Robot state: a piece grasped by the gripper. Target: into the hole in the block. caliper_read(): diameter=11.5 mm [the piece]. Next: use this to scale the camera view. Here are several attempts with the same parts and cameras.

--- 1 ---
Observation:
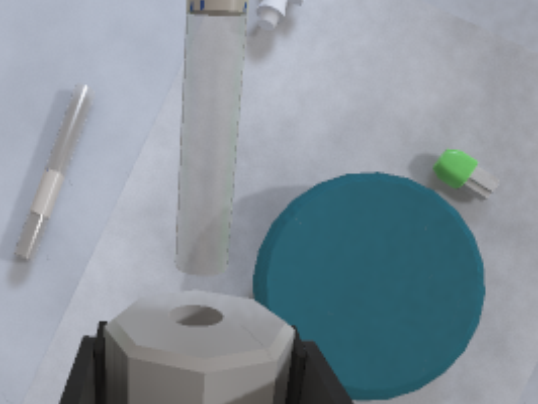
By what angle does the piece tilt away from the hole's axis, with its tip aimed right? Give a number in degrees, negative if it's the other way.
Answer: -1
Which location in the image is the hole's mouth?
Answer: (195, 315)

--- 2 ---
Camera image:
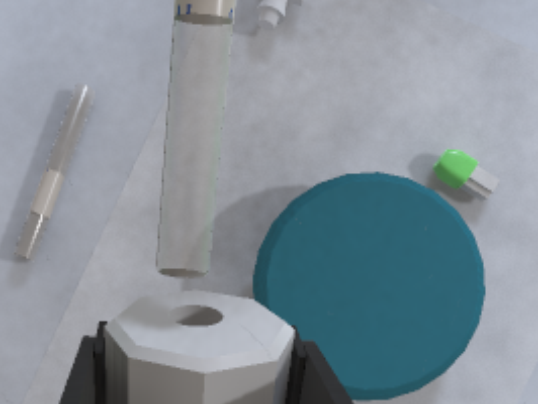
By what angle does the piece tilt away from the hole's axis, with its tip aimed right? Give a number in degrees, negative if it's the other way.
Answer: -2
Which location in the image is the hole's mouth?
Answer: (195, 315)
